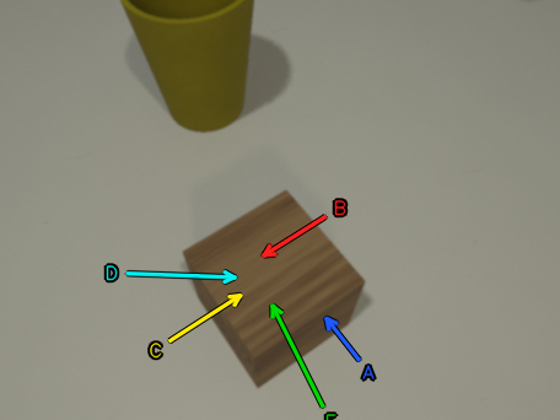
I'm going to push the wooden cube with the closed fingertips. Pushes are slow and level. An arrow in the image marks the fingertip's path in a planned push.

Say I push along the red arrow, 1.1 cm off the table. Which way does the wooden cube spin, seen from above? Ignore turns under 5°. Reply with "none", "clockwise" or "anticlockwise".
anticlockwise
